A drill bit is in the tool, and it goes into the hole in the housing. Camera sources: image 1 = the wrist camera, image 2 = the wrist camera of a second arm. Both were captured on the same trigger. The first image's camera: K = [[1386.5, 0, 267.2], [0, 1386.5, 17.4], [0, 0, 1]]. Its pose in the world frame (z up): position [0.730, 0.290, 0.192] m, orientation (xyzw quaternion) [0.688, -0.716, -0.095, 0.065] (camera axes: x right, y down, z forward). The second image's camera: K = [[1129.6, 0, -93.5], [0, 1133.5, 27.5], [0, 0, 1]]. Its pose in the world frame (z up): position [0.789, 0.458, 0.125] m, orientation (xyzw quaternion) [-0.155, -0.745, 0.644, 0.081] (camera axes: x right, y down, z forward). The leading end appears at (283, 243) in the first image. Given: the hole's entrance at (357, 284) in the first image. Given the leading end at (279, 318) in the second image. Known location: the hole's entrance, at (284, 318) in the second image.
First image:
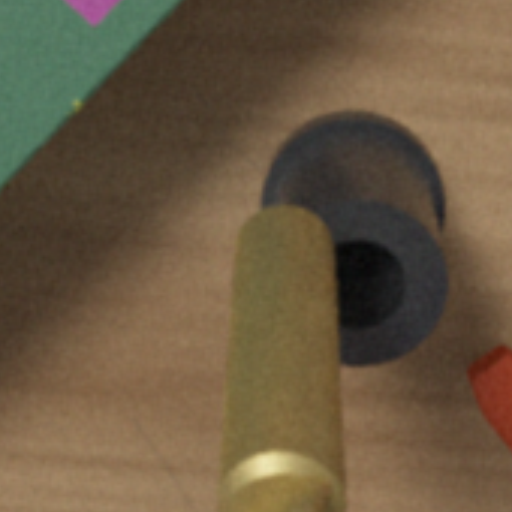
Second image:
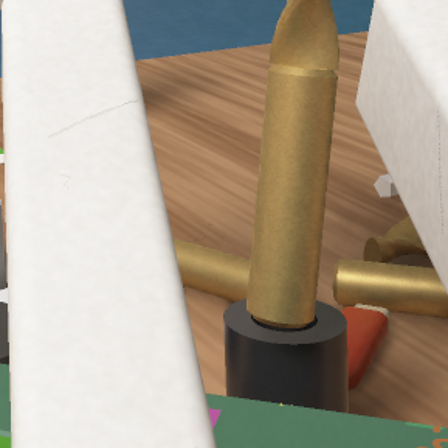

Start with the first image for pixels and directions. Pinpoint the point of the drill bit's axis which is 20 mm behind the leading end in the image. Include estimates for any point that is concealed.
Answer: (283, 342)

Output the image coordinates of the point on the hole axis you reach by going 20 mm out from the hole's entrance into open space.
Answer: (362, 359)

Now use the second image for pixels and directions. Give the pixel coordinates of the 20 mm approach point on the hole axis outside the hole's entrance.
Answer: (281, 217)

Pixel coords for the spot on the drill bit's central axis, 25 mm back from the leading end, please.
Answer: (292, 183)

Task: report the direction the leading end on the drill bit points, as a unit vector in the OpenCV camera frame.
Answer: [-0.06, 0.99, 0.09]

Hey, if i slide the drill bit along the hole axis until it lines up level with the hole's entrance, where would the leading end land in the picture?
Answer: (279, 344)

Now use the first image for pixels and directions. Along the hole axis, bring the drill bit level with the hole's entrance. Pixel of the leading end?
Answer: (284, 228)

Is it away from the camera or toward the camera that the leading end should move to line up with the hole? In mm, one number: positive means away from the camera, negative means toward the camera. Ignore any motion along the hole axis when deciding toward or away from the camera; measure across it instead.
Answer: +7.4

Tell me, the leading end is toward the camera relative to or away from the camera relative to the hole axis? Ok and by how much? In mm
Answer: 7.4 mm toward

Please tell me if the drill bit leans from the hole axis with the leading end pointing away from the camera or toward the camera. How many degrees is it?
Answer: 9° toward

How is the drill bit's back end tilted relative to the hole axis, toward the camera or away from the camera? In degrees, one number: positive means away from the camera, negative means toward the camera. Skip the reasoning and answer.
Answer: +9
